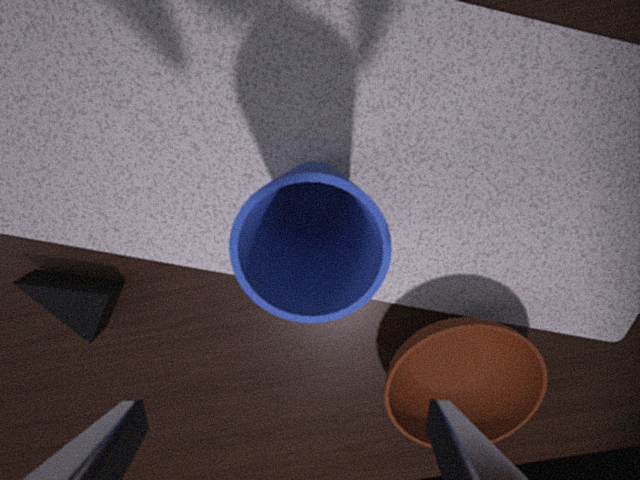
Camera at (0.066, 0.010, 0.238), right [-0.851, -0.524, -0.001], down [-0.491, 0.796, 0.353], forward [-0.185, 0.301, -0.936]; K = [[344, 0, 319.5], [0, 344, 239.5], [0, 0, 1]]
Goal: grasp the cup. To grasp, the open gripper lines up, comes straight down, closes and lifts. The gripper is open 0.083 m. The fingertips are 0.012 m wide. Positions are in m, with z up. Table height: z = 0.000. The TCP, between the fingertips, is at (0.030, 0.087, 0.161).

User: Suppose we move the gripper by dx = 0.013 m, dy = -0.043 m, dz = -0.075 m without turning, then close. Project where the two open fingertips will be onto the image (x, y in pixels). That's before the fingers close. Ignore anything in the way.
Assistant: (231, 205) and (413, 205)

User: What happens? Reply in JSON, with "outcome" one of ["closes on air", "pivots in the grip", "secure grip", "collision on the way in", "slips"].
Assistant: {"outcome": "secure grip"}
